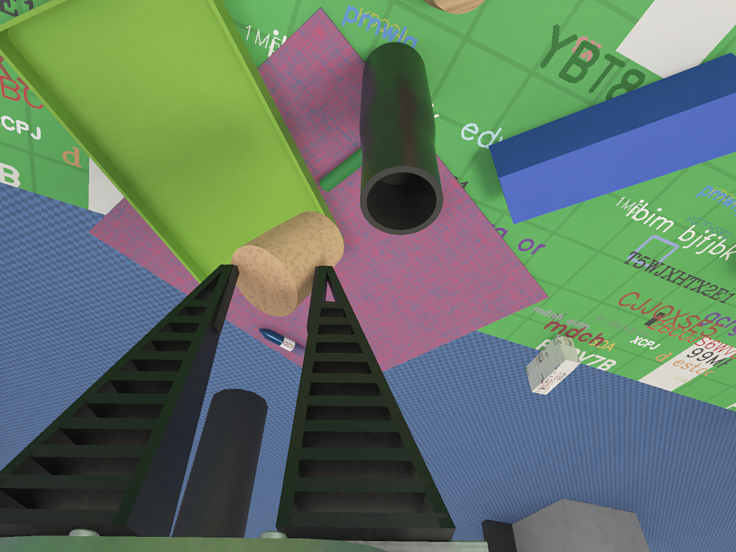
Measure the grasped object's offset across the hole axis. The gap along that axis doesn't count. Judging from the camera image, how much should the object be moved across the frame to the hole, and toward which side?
33.3 mm toward the right
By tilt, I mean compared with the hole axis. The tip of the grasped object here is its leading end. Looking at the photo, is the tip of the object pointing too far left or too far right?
It's pointing too far right.
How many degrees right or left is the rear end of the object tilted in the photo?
28° left.
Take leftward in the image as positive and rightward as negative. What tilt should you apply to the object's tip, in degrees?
28°
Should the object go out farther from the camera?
No
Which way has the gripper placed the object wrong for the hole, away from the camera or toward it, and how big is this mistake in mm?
Away from the camera, 12.1 mm.
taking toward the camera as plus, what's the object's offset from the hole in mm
-12.1 mm
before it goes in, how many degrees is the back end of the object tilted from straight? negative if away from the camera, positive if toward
+8°
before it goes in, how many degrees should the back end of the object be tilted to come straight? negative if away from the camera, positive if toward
-8°
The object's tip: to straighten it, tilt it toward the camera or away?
Toward, by 8°.
